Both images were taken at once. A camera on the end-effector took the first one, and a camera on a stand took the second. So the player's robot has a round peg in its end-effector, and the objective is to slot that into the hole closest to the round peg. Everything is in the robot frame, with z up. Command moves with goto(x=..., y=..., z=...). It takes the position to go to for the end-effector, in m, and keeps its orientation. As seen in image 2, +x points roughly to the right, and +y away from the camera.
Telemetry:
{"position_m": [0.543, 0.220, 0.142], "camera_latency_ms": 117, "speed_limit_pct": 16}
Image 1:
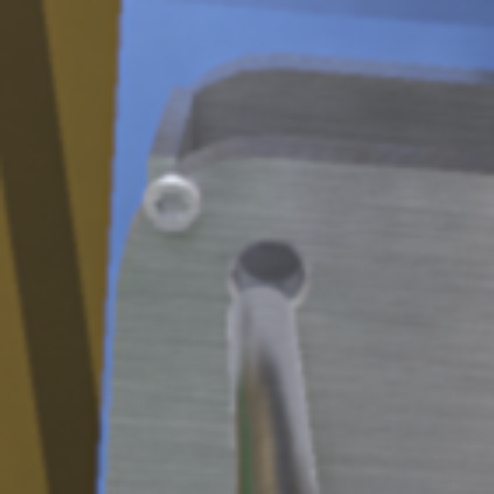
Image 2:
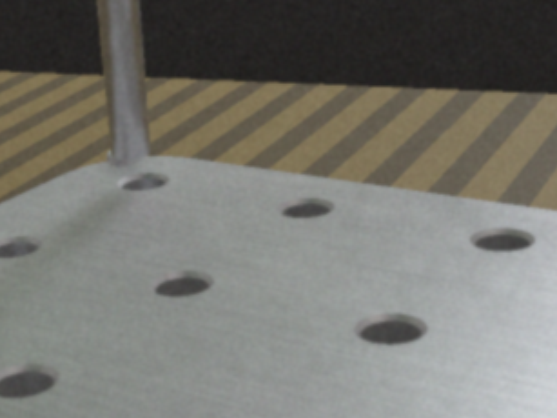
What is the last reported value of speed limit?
16%

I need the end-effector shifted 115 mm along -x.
goto(x=0.428, y=0.220, z=0.142)

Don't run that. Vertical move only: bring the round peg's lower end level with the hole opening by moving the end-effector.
goto(x=0.543, y=0.220, z=0.136)
